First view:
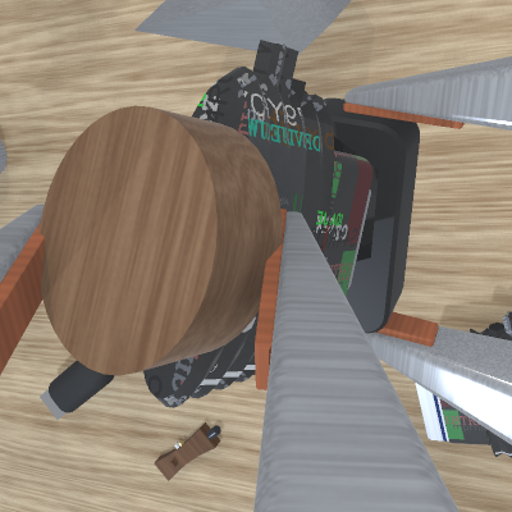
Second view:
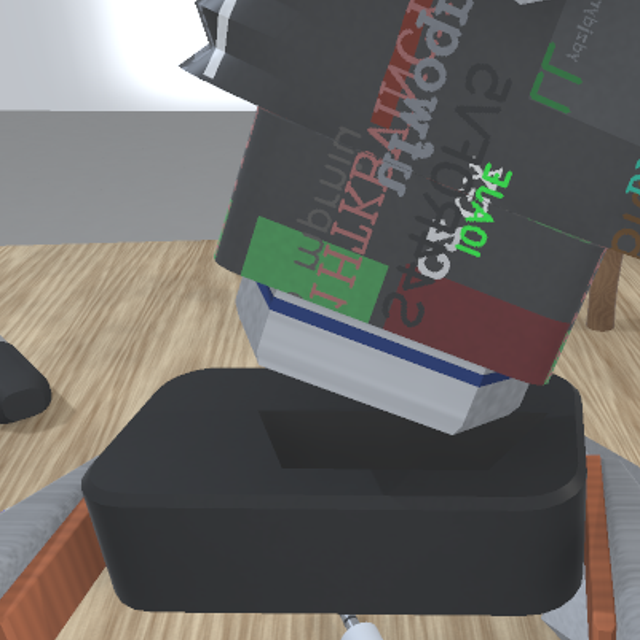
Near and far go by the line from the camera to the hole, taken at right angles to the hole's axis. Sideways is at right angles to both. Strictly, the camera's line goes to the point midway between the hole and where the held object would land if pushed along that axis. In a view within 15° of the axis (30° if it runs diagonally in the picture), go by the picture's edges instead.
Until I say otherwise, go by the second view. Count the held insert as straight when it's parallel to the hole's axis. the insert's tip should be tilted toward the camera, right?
no
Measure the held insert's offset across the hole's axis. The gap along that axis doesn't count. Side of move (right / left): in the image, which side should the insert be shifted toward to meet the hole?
Right
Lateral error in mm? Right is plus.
-2 mm
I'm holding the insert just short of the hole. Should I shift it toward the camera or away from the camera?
I should shift it toward the camera.
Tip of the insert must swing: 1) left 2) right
2
